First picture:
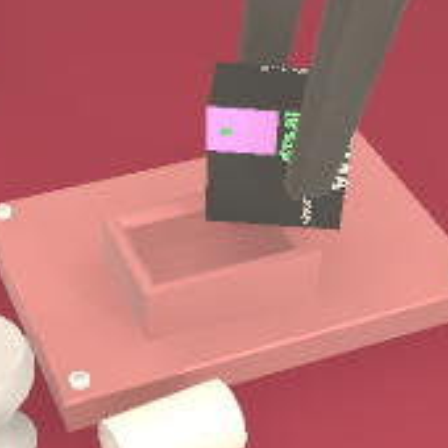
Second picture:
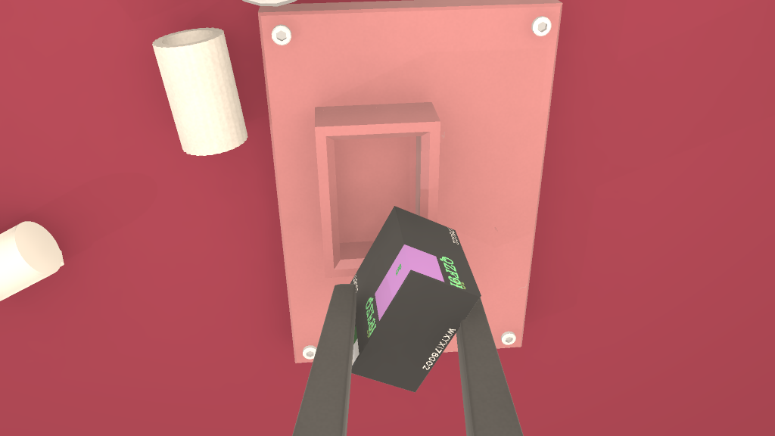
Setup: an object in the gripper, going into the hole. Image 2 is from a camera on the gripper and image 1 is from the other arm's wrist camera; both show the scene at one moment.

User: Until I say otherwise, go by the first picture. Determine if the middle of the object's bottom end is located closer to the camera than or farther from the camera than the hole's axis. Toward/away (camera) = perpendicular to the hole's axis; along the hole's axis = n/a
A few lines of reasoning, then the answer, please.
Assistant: The first picture: leading end at [274, 202], hole at [210, 232]
The second picture: leading end at [397, 264], hole at [379, 204]
Let g be the gap along the axis, d the offset away from the first picture's camera, and s the offset to the right in the first picture
s ≈ 15.7 mm
In the first picture it looks 7.9 mm out along the axis: 0.79 g + 0.62 d - 0.02 s = 7.9
In the second picture it looks 2.0 mm across the axis (right is positive): 0.83 d - 0.55 s = 2.0
Solving: g = 0.3 mm, d = 12.8 mm
Answer: farther

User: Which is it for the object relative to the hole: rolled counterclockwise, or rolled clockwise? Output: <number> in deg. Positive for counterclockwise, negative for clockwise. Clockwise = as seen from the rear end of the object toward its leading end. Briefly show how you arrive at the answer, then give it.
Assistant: Across its leading end, its midline runs from [209, 197] to [339, 207]
Matched to the hole, that would run from [214, 217] to [332, 188]
So it's rolled about 28° clockwise
Answer: -28

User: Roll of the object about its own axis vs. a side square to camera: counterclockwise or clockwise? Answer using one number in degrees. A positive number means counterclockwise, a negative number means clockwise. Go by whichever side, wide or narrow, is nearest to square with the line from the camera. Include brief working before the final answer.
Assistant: Across its leading end, its midline runs from [209, 197] to [339, 207]
Square to the camera, that would run from [209, 198] to [339, 207]
So it's rolled about 0°
Answer: 0

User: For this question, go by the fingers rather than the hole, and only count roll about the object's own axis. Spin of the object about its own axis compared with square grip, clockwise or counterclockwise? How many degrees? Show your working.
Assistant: Across its leading end, its midline runs from [209, 197] to [339, 207]
Square in the fingers, that would run from [213, 216] to [333, 189]
So it's rolled about 27° clockwise
Answer: clockwise, 27°

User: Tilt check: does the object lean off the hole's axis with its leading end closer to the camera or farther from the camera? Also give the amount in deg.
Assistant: closer, 1°
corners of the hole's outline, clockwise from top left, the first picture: [125, 222], [259, 190], [297, 243], [157, 278]
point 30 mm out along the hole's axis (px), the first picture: [213, 124]
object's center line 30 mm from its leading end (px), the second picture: [412, 331]
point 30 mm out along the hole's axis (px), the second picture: [390, 265]
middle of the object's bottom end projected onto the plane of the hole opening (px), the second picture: [397, 263]
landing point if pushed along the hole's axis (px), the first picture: [274, 203]

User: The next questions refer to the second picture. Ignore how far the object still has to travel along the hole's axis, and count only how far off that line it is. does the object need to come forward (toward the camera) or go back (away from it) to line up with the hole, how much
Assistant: forward, 20.2 mm

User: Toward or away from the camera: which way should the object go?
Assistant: Toward the camera
